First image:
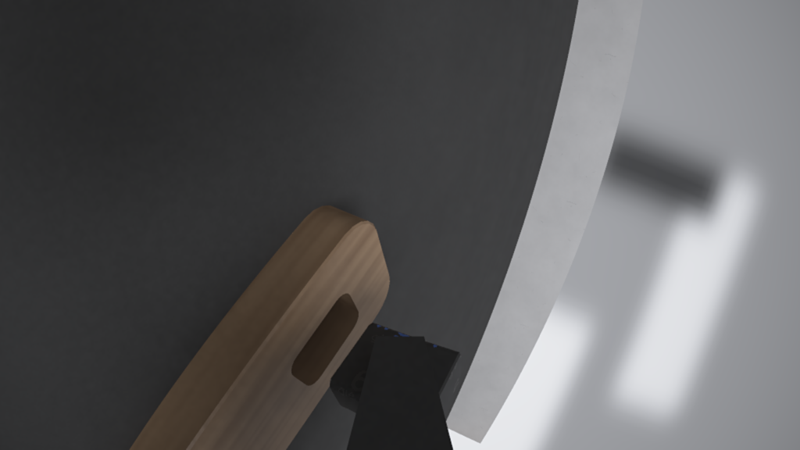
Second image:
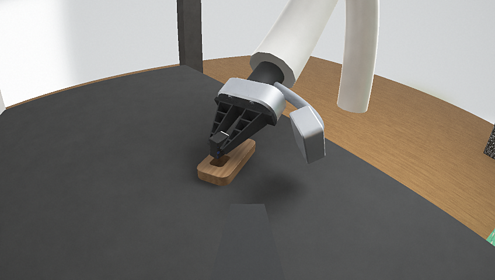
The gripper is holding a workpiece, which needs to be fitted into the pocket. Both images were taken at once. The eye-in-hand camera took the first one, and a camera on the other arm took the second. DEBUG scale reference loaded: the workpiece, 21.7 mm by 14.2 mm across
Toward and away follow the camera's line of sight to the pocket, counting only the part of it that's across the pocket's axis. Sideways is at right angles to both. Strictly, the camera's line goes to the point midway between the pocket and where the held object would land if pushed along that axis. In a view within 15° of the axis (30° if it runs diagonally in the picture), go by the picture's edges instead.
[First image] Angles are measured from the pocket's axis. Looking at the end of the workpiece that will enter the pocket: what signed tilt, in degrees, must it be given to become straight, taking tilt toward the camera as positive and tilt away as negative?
6°
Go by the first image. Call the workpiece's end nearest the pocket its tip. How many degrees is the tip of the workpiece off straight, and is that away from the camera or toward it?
6°, away from the camera
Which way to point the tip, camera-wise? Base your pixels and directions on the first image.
Toward the camera.
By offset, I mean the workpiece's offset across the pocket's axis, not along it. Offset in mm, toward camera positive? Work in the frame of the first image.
-1.5 mm
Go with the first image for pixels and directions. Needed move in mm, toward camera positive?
1.5 mm
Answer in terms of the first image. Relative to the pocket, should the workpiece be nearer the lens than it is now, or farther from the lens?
Nearer
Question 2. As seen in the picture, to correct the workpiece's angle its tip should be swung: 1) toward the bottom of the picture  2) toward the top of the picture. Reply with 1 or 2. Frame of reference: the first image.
2
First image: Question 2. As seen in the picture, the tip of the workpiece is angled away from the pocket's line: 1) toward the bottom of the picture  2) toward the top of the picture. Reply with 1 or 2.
1
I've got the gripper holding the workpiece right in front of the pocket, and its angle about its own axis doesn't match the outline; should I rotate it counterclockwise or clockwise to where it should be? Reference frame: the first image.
Rotate it 13° counterclockwise.
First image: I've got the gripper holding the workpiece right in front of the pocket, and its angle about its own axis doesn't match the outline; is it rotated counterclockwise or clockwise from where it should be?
It's rotated 13° clockwise from where it should be.
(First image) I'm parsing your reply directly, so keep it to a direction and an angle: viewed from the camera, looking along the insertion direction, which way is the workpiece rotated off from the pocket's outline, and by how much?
clockwise 13°
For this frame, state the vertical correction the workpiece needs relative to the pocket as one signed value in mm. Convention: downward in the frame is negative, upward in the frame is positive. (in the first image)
+1.3 mm
